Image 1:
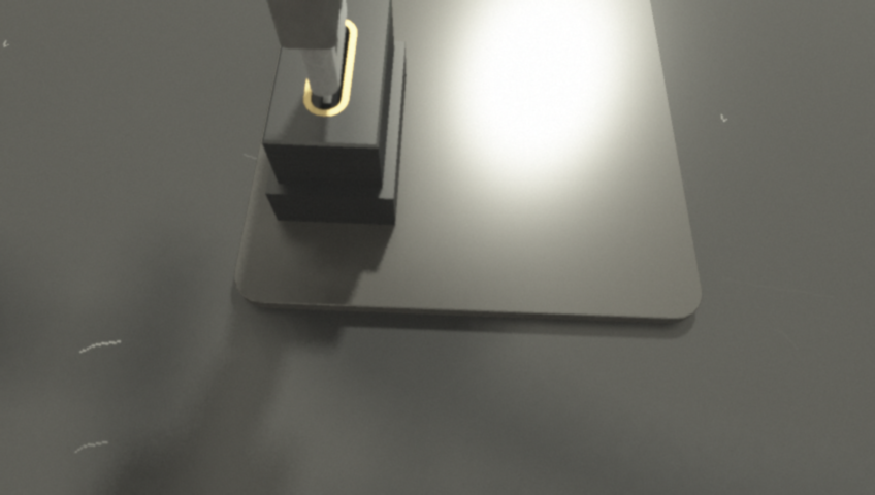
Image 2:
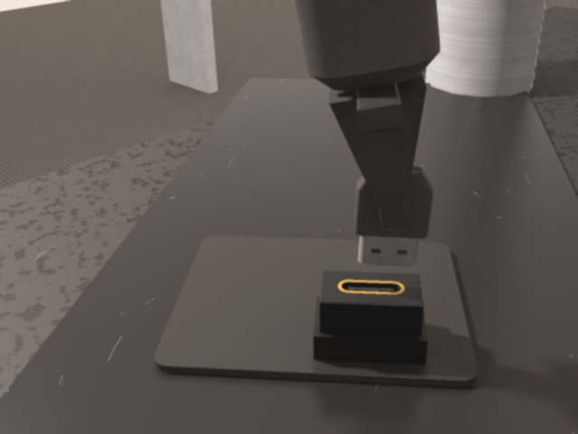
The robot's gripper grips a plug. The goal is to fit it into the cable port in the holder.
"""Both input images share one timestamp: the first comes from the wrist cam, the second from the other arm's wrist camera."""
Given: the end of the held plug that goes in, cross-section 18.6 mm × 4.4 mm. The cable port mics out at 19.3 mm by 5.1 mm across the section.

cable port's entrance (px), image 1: (331, 64)
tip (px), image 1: (329, 47)
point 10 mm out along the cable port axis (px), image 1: (322, 17)
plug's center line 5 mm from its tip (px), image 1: (323, 22)
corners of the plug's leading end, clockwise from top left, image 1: (320, 1), (348, 2), (338, 97), (308, 96)
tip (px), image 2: (387, 262)
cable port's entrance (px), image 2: (371, 287)
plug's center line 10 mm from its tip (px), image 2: (389, 235)
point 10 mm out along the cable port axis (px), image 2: (372, 261)
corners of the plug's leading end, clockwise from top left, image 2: (358, 257), (415, 260), (416, 267), (358, 264)
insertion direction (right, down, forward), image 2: [0.02, 0.88, 0.48]
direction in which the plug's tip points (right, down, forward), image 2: [-0.01, 0.88, 0.48]
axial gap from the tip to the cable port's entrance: 8.8 mm
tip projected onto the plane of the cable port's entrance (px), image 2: (385, 285)
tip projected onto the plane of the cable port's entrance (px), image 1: (336, 87)
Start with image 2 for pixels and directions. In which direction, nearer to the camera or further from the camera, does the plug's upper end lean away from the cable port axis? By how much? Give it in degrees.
0.0°
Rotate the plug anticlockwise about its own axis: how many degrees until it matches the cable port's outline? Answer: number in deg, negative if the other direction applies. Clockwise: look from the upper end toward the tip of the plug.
-1.2
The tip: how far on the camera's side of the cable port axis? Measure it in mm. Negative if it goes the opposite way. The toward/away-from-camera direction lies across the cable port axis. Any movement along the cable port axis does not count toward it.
-1.7
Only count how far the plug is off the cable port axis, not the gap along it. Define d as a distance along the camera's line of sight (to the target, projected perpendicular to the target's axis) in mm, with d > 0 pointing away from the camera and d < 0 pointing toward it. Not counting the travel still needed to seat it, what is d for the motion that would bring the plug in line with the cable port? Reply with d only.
-1.7
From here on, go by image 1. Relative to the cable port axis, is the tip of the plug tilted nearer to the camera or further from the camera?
further
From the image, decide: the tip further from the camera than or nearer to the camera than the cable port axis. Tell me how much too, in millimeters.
nearer, 5.0 mm
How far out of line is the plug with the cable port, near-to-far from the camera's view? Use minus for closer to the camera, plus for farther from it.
-5.0 mm
